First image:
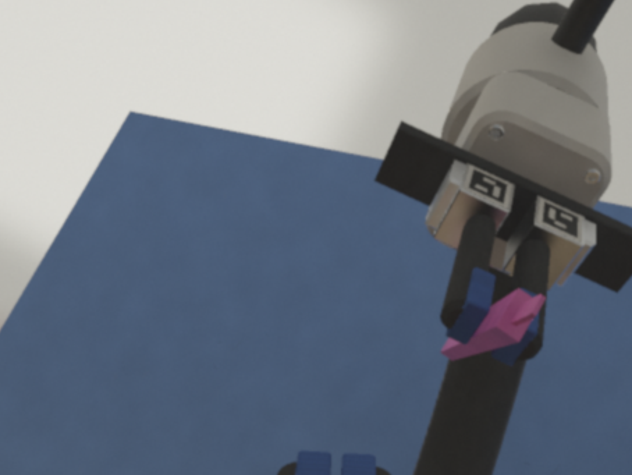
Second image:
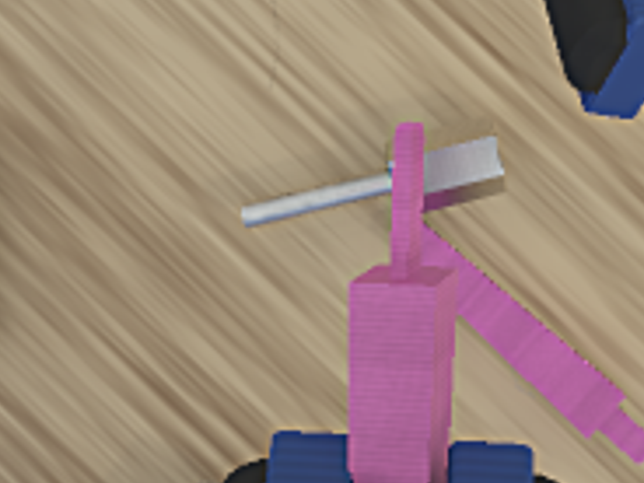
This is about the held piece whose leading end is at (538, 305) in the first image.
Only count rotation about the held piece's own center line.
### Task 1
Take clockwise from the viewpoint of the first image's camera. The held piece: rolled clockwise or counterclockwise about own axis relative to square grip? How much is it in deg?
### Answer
9.6° clockwise
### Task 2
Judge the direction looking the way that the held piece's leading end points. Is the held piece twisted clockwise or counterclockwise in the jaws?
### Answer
counterclockwise
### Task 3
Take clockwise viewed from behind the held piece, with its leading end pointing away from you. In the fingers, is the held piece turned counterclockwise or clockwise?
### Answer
counterclockwise
